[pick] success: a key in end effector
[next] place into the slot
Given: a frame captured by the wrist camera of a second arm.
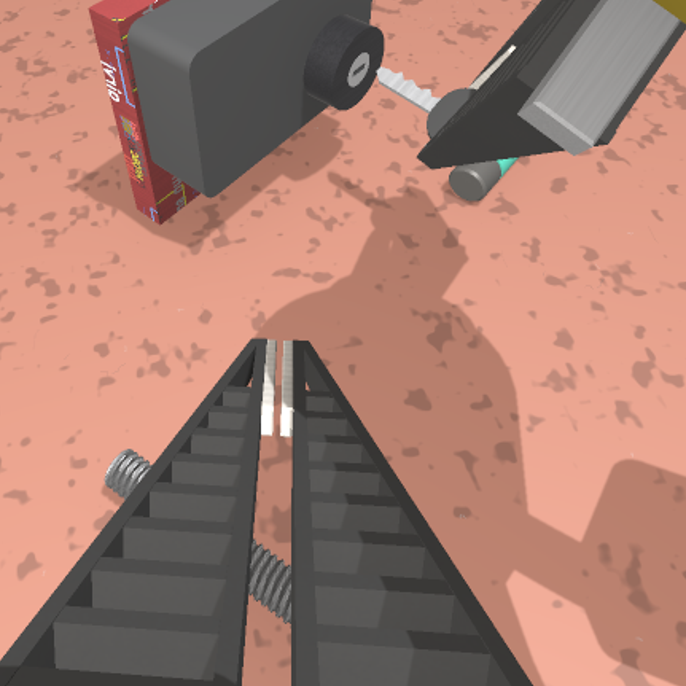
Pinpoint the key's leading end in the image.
(378, 70)

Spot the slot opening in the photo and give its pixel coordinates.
(358, 69)

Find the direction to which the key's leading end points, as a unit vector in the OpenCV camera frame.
[-0.69, -0.56, 0.46]

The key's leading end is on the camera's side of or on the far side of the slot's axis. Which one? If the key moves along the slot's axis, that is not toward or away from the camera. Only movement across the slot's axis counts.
Camera's side

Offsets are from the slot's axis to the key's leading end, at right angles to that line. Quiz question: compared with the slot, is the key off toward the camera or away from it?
Toward it

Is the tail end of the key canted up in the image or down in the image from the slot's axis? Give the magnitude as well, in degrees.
Down, 6 degrees

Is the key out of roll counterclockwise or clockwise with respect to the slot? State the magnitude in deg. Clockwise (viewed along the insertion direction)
Hard to tell from this view: somewhere between 3 degrees counterclockwise and 39 degrees counterclockwise. I'd look again from closer, or from another side.
